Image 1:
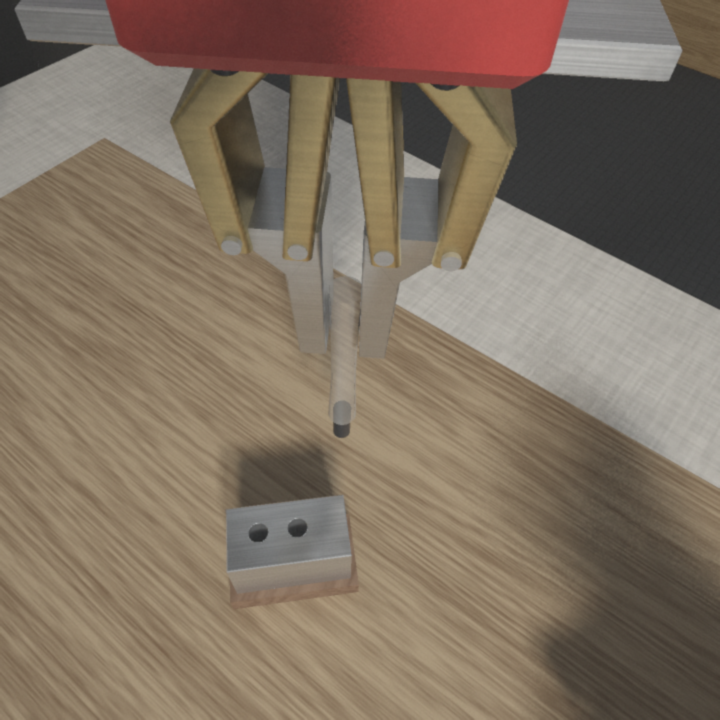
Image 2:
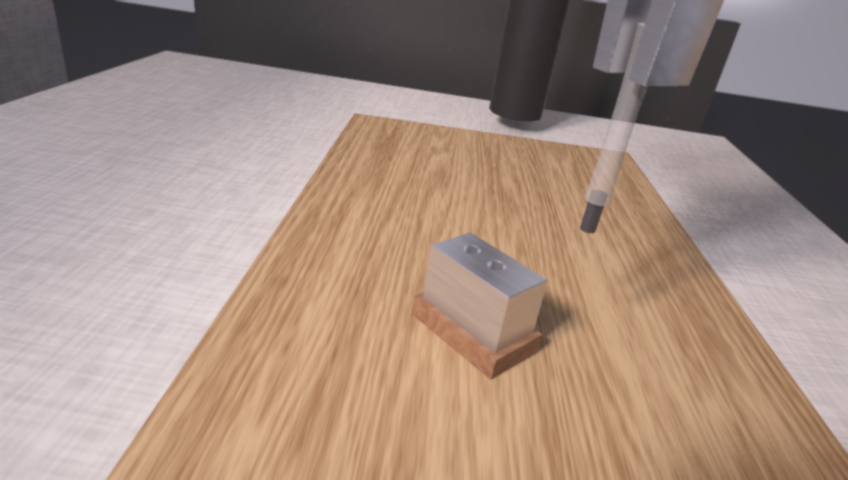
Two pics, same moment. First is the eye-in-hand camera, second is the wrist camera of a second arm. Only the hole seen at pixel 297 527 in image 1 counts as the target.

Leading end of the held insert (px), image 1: (341, 431)
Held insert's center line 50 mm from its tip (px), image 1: (344, 350)
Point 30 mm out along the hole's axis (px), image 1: (292, 494)
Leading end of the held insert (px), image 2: (587, 229)
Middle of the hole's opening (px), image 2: (496, 265)
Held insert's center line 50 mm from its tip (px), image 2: (627, 108)
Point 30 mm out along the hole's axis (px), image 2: (510, 199)
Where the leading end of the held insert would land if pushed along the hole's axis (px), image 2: (575, 270)
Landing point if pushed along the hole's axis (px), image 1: (341, 454)

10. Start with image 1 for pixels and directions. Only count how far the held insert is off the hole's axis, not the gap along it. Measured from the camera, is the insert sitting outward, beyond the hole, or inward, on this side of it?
Outward

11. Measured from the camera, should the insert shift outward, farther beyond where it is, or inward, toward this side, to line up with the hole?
Inward

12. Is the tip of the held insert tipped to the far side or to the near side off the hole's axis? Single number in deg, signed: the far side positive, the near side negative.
0.1

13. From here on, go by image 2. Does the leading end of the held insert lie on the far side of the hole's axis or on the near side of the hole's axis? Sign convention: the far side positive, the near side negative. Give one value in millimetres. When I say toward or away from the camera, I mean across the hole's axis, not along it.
13.1

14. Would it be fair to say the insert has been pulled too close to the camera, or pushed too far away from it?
pushed

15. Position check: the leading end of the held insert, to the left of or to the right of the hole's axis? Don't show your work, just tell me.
Right

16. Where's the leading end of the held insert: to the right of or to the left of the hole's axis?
Right
